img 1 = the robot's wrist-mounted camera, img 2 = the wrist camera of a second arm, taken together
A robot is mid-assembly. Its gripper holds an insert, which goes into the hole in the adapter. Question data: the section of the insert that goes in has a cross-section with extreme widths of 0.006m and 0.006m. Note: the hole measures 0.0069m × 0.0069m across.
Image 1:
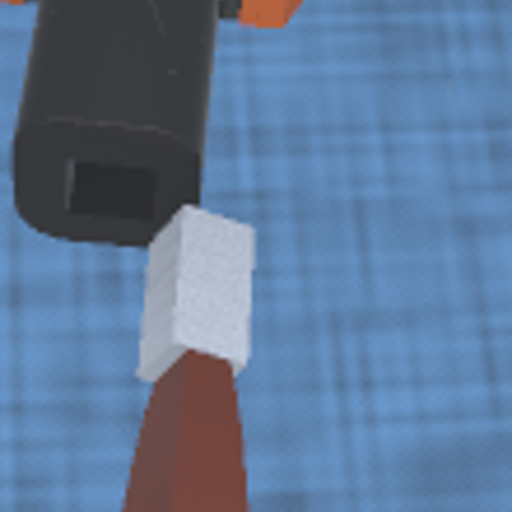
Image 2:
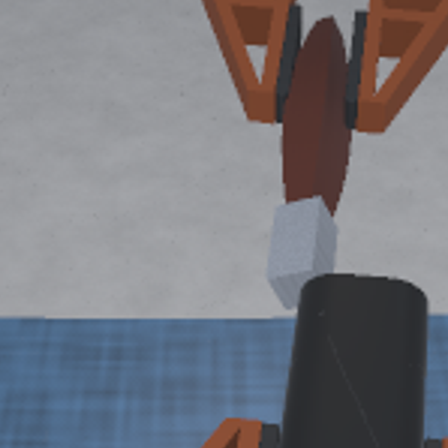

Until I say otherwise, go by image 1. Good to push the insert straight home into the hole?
Not yet. Roll the insert 24 deg counterclockwise, as seen from its back end. Shift the insert 7.4 mm left and 0.9 mm to the far side. Then guide it straight in.
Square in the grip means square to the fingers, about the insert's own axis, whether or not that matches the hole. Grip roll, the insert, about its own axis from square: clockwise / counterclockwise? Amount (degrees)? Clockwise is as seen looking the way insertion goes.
24 deg clockwise
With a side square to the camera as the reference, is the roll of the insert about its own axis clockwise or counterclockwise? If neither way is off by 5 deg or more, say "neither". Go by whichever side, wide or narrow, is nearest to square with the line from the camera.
Clockwise
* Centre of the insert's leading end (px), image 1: (201, 234)
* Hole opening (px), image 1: (111, 191)
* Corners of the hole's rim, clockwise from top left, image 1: (67, 161), (155, 169), (153, 221), (68, 212)
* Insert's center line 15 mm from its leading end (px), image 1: (189, 402)
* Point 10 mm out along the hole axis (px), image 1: (96, 297)
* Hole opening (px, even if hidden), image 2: (358, 323)
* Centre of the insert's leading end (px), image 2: (298, 290)
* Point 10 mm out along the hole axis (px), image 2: (364, 261)
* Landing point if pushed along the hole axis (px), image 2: (295, 313)
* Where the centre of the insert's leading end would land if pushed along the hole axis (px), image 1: (205, 195)
